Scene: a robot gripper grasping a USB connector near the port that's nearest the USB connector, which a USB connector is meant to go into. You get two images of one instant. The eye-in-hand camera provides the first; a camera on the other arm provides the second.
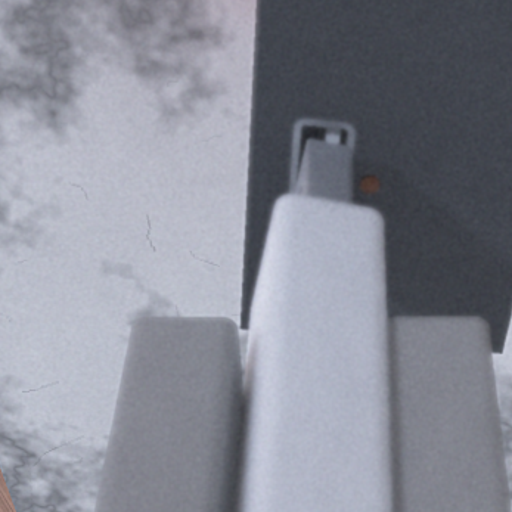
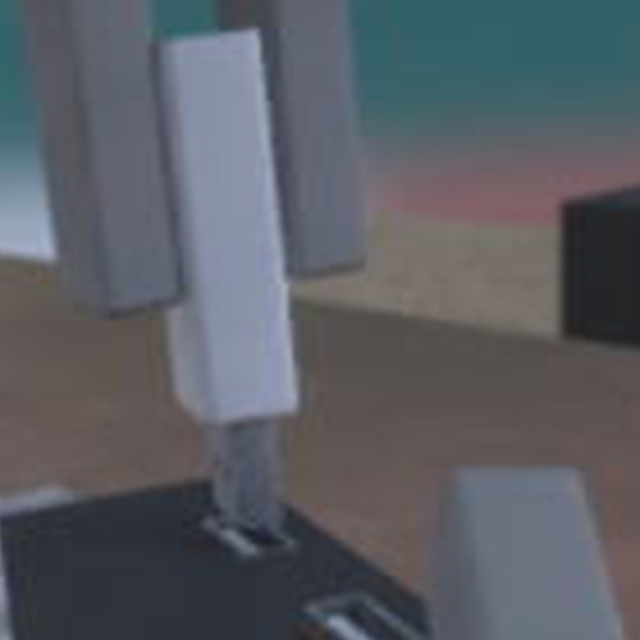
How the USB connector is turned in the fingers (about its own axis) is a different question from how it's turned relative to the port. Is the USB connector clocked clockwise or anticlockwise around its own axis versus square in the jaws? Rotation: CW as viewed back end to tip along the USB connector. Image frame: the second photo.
clockwise
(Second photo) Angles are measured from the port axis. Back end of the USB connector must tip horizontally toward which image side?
Right
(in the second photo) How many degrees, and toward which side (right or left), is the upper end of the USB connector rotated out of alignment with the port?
2.6° to the left
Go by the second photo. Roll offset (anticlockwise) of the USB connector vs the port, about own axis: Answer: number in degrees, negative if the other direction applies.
-7.3
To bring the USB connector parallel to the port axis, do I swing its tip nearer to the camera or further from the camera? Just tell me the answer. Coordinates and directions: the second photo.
further
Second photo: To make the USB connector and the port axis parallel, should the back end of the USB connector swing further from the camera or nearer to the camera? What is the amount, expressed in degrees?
nearer, 1.8 deg
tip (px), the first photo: (317, 189)
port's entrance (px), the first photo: (320, 178)
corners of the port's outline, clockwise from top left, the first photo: (301, 124), (349, 128), (337, 229), (292, 224)
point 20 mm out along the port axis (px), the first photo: (309, 297)
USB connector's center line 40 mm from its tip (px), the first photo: (306, 492)
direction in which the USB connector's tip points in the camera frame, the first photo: [0.00, -0.68, 0.73]
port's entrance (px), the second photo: (248, 533)
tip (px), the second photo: (248, 514)
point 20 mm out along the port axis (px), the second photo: (236, 353)
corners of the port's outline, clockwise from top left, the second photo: (207, 521), (248, 513), (291, 546), (248, 555)
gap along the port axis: 0.0022 m
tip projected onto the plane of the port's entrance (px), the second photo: (249, 533)
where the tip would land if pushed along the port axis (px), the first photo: (318, 178)
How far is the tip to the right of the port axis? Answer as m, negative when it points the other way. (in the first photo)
-0.0001
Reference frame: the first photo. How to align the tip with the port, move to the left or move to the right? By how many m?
right, 0.0001 m
